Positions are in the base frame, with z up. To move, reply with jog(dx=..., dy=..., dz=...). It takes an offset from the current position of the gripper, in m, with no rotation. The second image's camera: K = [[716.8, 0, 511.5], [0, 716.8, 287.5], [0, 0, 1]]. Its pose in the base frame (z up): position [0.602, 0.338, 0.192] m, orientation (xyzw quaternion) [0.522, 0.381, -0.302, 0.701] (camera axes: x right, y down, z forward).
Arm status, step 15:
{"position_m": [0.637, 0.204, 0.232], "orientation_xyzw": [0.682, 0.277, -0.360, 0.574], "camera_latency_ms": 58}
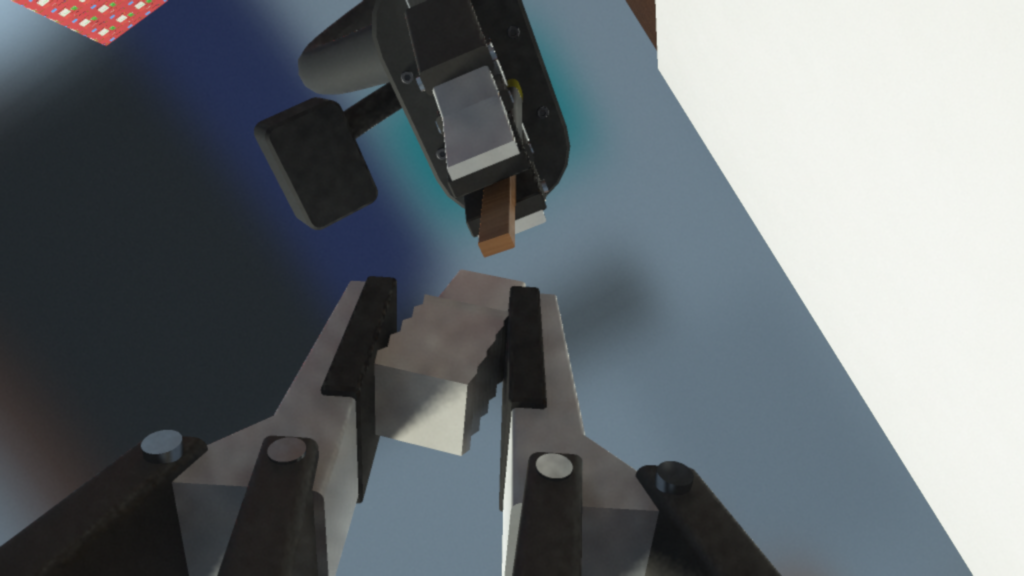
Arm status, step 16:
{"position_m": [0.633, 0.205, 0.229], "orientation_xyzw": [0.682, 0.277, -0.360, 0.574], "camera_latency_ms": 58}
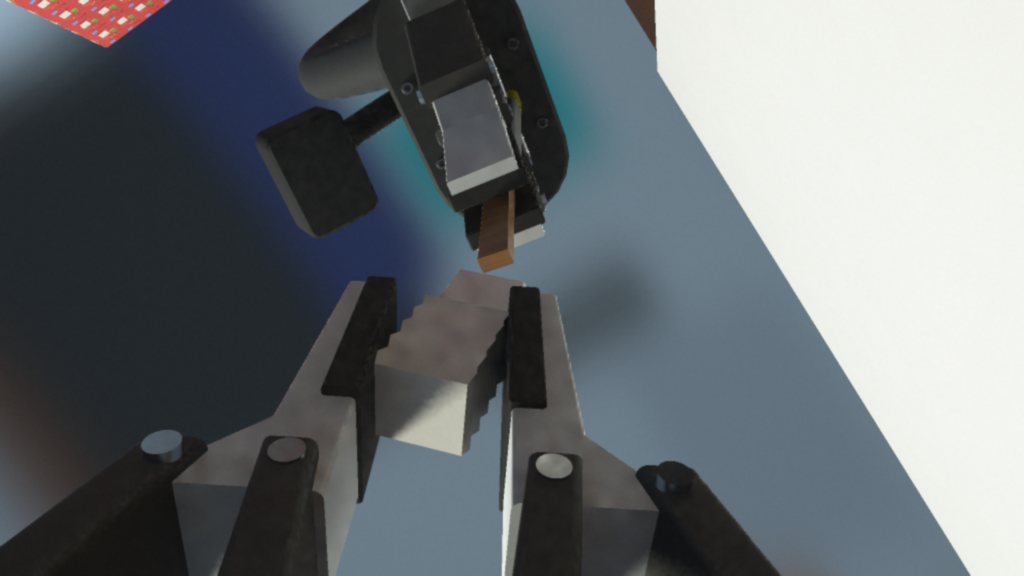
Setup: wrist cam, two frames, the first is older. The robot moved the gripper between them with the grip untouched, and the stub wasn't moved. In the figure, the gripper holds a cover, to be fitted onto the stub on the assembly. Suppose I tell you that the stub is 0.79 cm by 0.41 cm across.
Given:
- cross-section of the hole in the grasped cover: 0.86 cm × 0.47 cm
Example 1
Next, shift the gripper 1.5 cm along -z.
jog(dx=0.000, dy=0.000, dz=-0.015)
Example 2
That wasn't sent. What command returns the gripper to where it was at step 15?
jog(dx=0.004, dy=-0.001, dz=0.003)
